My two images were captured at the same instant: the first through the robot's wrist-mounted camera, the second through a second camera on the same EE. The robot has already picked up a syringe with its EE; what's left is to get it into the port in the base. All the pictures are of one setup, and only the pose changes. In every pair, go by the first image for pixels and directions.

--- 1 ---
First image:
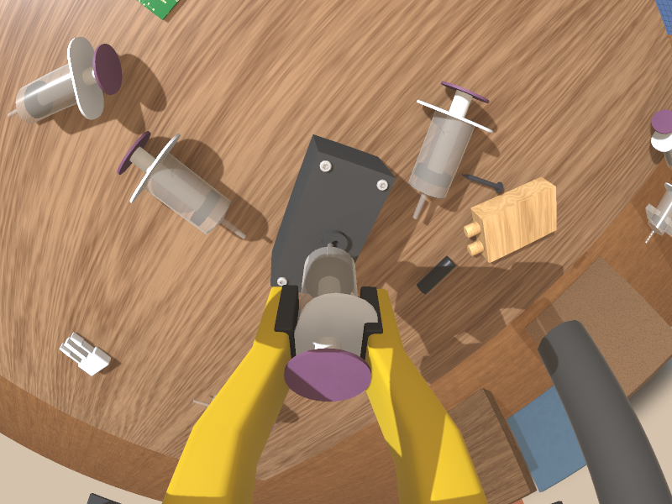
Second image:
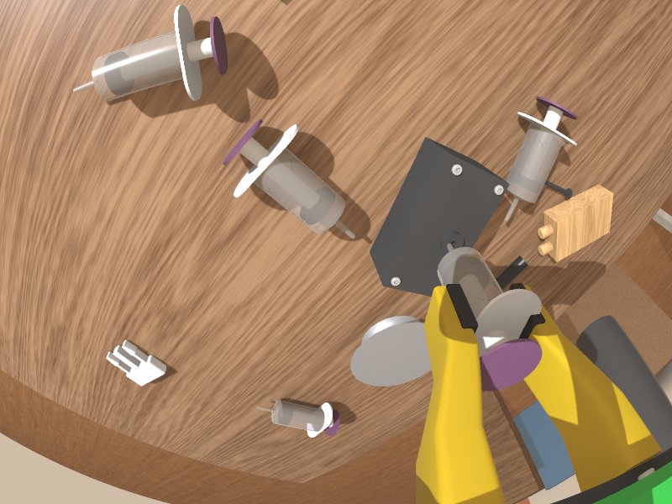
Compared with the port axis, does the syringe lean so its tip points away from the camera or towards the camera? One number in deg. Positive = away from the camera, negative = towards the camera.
2
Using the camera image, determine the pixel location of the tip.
(330,245)
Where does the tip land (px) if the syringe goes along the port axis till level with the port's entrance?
(330,244)
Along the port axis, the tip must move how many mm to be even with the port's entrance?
1 mm

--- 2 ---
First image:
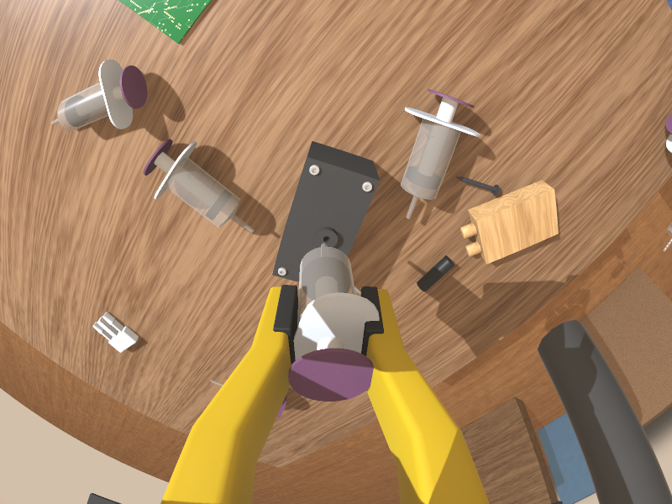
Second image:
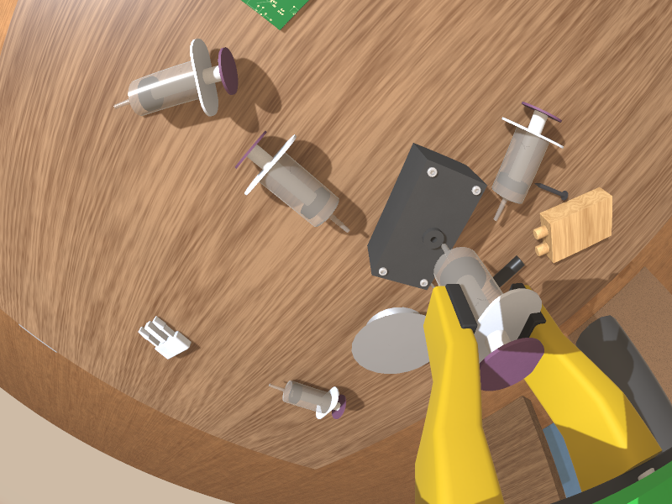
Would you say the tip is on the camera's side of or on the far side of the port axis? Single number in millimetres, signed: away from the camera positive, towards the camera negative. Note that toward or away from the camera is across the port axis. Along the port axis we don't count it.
-8
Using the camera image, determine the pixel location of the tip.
(324,245)
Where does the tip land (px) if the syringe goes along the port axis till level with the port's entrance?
(325,226)
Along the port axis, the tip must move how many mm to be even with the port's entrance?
20 mm

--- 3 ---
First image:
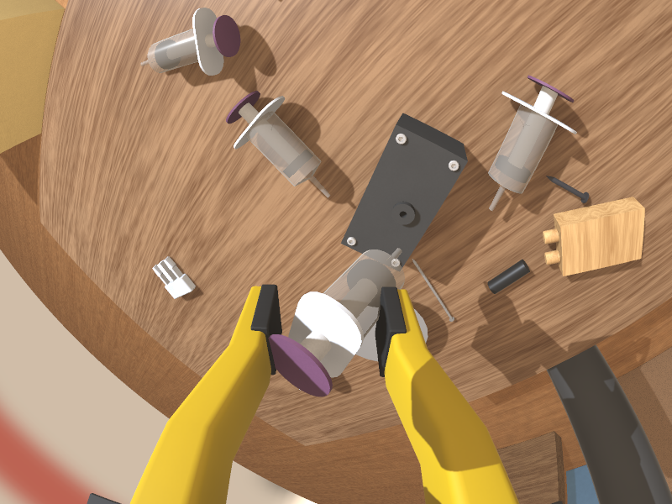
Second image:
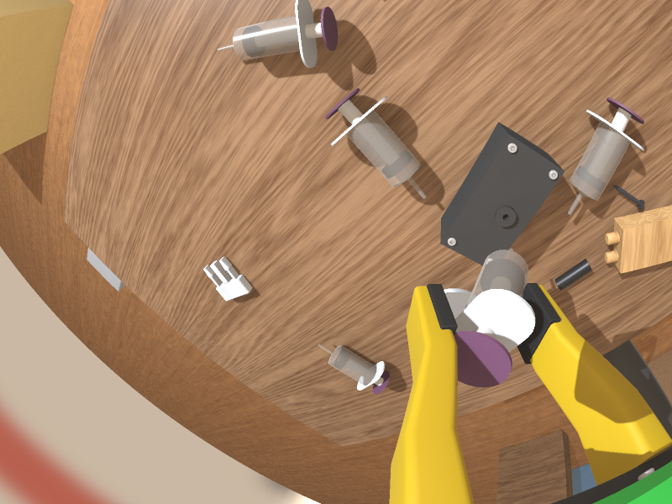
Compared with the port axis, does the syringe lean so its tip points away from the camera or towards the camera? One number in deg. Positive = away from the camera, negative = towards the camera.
-3
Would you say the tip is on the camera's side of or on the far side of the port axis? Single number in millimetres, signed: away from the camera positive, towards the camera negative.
8
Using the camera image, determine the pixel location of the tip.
(399,250)
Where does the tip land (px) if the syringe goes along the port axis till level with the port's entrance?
(404,227)
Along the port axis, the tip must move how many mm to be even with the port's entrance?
24 mm

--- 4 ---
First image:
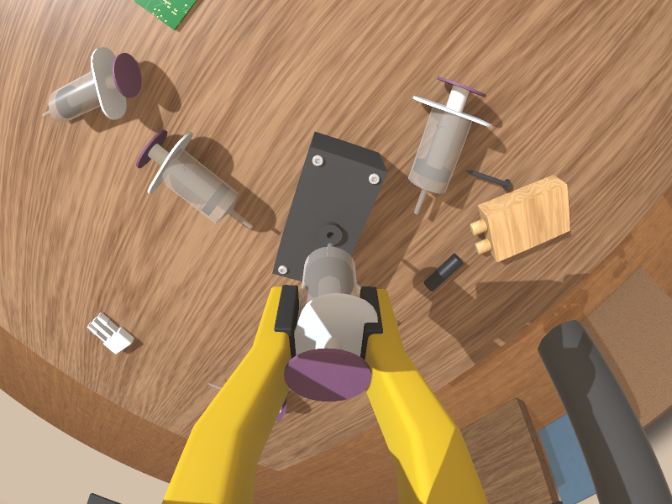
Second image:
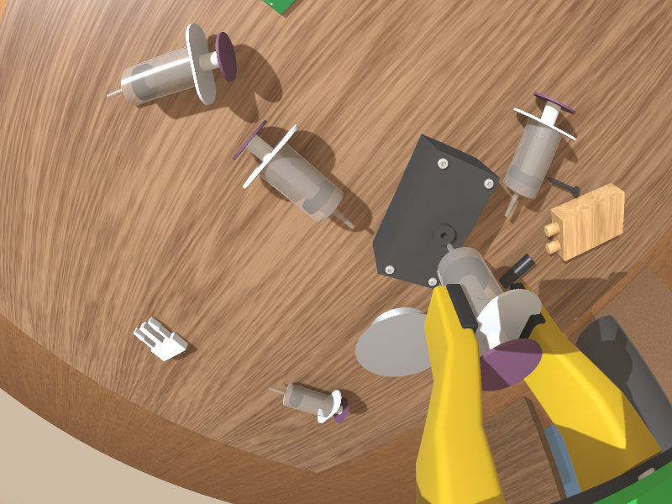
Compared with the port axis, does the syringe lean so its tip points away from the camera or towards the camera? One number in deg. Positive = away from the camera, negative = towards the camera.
0
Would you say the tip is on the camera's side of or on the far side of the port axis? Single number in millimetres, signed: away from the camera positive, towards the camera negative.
0
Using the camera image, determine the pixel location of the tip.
(330,245)
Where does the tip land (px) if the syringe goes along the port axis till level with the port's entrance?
(330,235)
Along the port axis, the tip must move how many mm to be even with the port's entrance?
11 mm

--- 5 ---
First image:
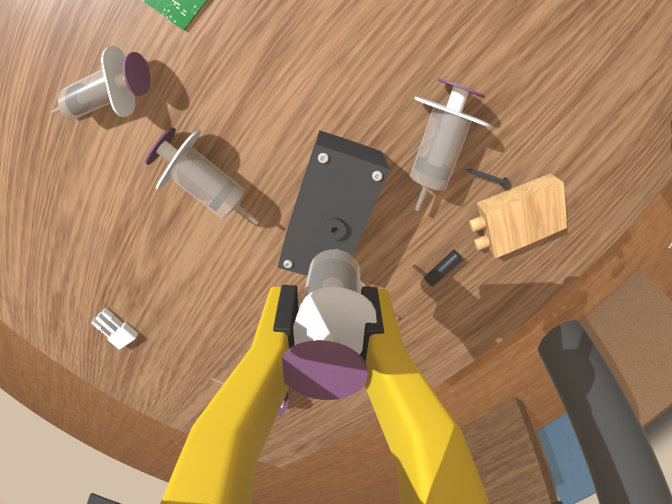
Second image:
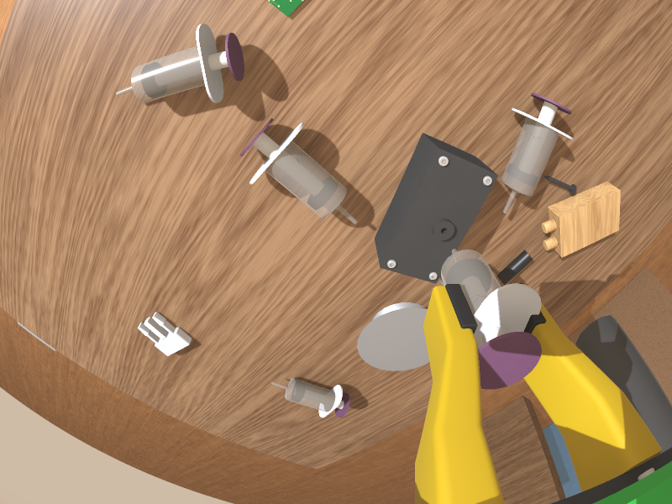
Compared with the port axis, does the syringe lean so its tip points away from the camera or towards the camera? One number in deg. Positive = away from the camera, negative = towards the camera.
4
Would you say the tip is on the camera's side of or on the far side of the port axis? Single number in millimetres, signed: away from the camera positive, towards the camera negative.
2
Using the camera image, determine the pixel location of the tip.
(337,251)
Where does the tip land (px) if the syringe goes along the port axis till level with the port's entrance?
(336,234)
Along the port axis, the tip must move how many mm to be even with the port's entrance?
18 mm
